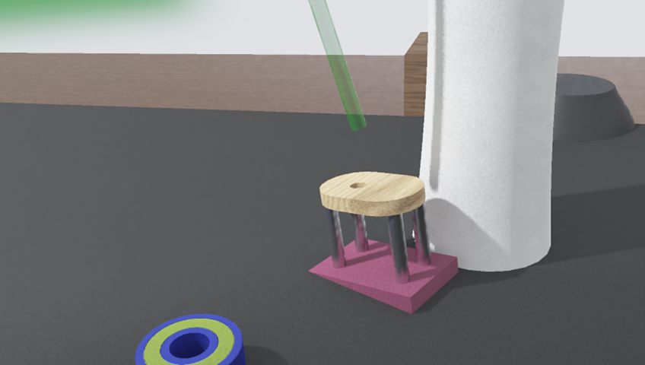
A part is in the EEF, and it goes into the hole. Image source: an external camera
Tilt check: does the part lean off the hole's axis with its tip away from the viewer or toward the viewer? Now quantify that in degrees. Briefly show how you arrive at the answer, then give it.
If it were straight, the part would be seen about 77° from end-on
It's seen about 70° from end-on
Its back end leans 77 - 70 = 7° toward the viewer, so its tip points away from the viewer
Answer: 7 degrees away
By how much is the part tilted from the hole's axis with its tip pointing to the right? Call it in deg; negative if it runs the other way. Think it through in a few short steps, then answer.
Tip at (358, 126)
30 mm back along its center line: (330, 41)
If it were straight, that would be at (346, 36)
The difference has a component of 16.0 px to the left
At about 3.14 px/mm, that's 16.0 / 3.14 = 5.1 mm
Its back end leans asin(5.1 / 30) = 10° that way, so its tip points to the right
Answer: 10
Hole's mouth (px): (358, 185)
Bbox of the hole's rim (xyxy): [349, 182, 366, 188]
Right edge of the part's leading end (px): (366, 124)
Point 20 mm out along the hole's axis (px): (350, 129)
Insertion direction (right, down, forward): [0.15, 0.94, 0.31]
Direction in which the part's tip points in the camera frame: [0.32, 0.86, 0.40]
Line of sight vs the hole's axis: 71 degrees
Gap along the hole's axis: 20.3 mm
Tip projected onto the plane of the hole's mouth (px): (366, 183)
